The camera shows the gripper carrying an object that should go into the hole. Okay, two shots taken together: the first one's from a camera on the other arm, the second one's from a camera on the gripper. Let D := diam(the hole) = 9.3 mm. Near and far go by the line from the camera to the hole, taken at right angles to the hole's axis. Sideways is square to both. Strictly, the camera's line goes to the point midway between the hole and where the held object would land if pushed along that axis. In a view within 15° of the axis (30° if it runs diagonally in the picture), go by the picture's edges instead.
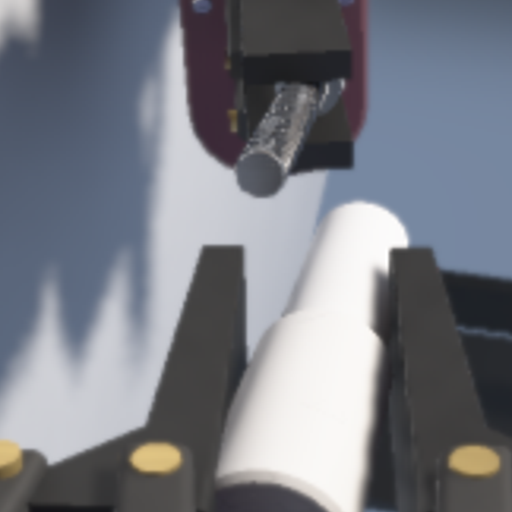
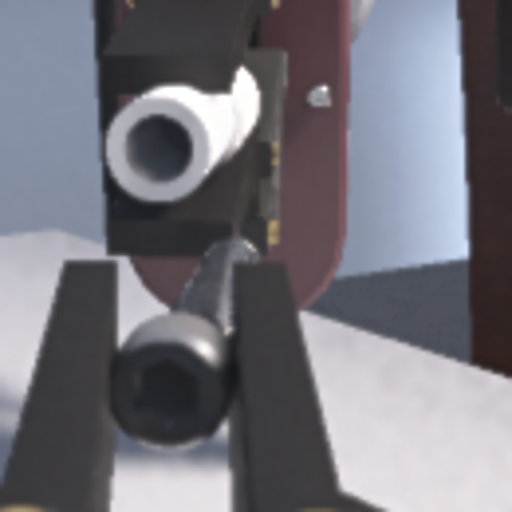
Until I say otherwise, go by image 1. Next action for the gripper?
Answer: Move the object 18 mm right and 4 mm farther from the camera. Then slide it straight in.
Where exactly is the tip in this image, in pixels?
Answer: [259, 175]
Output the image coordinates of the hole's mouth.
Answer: [360, 246]
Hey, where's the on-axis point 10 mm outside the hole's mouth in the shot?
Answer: [369, 220]
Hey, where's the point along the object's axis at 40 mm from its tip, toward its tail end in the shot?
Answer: [300, 99]
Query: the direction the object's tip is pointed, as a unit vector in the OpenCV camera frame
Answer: [-0.16, 0.39, -0.91]
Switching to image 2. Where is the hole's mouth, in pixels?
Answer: [158, 149]
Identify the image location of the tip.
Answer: [232, 265]
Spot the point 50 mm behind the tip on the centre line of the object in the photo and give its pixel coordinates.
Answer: [177, 373]
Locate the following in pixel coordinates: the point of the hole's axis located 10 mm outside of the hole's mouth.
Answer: [148, 158]
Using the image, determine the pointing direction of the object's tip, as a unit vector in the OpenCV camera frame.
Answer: [0.22, -0.20, 0.96]
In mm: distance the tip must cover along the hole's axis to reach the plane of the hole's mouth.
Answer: 1 mm
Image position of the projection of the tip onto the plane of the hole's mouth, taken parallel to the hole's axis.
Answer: [233, 264]
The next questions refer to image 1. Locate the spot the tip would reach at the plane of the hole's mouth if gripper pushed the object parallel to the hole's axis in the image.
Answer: [258, 177]
